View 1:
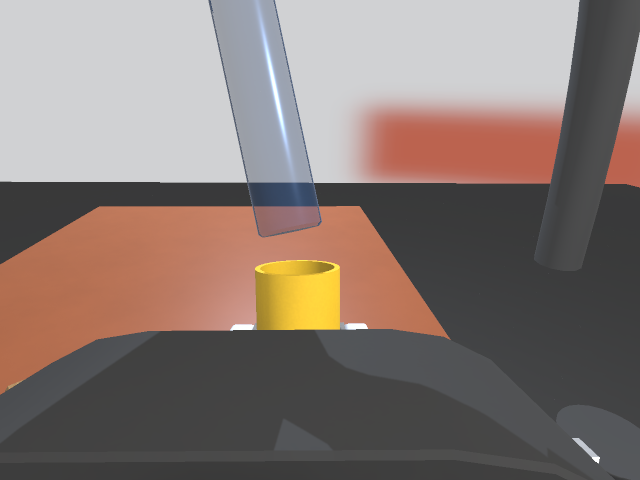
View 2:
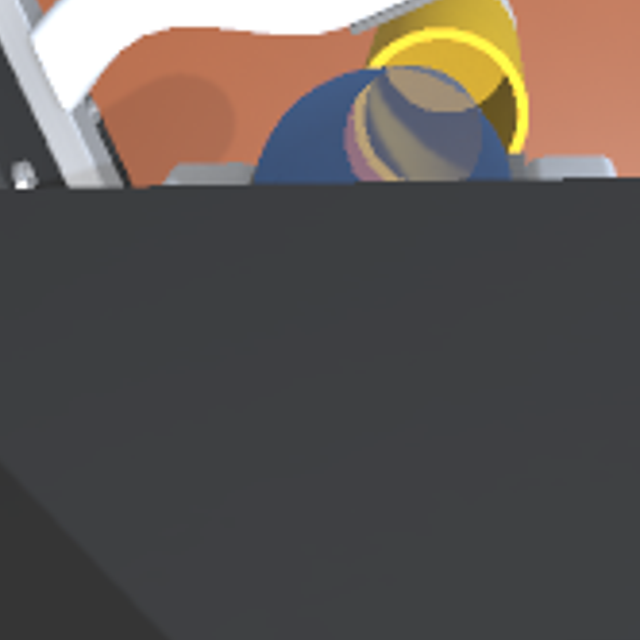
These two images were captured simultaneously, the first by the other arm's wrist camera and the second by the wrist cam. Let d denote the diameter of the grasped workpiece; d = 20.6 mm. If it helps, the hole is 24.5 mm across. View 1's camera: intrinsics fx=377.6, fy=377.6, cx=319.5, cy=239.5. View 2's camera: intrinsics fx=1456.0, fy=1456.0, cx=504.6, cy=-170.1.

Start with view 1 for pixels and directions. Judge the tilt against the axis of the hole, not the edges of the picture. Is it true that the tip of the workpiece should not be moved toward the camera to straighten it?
Yes

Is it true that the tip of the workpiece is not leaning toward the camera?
No

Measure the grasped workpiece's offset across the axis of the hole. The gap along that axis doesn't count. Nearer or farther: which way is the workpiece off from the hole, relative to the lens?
Nearer

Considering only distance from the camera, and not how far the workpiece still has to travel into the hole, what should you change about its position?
Move it farther from the camera

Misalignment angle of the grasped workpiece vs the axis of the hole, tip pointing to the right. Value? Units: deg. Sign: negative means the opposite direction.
+11

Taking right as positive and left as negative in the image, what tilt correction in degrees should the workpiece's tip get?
-11°
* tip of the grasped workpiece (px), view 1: (291,231)
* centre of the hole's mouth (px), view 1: (297,267)
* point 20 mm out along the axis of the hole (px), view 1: (296,206)
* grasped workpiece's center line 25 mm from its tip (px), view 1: (274,154)
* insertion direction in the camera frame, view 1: [0.01, 0.99, 0.11]
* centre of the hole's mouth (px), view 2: (441,114)
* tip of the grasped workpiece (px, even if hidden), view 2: (413,135)
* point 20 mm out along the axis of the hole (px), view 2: (438,150)
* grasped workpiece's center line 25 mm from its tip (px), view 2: (409,144)
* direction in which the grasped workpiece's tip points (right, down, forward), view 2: [-0.04, 0.16, 0.99]
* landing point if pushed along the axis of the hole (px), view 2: (416,114)
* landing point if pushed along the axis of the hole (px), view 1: (291,269)
